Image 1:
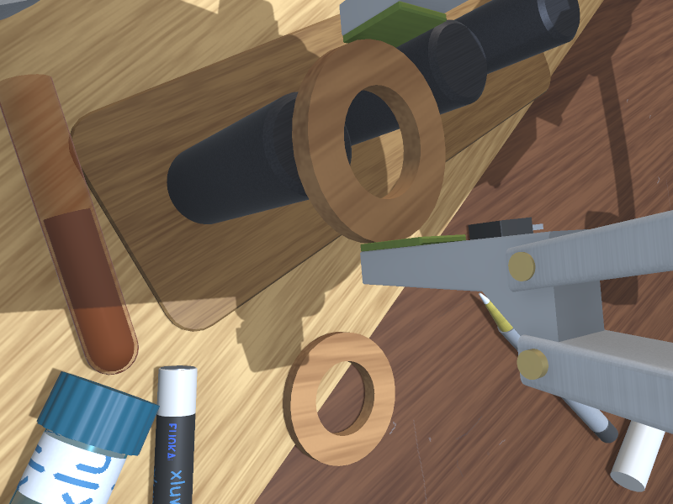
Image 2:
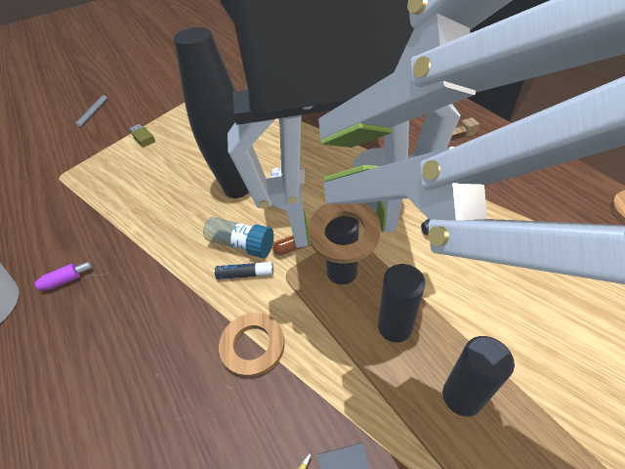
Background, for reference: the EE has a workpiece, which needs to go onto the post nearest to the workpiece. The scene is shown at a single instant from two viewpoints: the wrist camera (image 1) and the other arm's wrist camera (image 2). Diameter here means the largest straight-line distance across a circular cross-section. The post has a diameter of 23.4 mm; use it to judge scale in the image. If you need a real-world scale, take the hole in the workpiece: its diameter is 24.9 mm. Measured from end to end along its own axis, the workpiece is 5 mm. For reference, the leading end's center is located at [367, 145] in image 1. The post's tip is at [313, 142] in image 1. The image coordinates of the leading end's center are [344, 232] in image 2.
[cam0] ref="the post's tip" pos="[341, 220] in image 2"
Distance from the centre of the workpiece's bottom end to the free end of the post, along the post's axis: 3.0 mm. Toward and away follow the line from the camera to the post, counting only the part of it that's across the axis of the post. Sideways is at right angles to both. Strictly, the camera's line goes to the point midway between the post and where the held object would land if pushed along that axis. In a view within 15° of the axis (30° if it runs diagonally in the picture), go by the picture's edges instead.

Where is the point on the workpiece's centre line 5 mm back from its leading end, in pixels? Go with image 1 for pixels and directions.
[384, 142]
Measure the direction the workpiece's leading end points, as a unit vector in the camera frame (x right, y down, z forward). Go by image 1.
[-0.68, 0.01, 0.73]
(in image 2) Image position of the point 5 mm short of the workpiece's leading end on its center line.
[343, 227]
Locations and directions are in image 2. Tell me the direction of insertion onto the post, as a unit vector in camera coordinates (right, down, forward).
[0.07, 0.64, 0.76]
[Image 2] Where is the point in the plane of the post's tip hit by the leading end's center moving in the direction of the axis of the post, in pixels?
[344, 235]
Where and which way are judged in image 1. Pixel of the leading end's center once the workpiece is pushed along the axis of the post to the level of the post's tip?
[359, 148]
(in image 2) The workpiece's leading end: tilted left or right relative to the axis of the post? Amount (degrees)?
Right, 2.4°
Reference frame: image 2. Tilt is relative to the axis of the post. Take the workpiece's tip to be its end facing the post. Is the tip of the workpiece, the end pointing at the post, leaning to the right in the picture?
Yes
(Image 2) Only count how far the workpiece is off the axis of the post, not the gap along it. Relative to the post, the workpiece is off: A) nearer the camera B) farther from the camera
A
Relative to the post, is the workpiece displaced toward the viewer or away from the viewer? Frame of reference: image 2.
Toward the viewer
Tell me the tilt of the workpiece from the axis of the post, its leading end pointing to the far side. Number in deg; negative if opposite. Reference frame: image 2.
7.2
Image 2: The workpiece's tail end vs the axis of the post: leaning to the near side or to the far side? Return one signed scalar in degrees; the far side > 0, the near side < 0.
-7.2
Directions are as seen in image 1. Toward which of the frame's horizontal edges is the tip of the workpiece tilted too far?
Toward the top edge
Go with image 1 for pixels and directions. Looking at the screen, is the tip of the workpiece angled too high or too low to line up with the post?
Too high
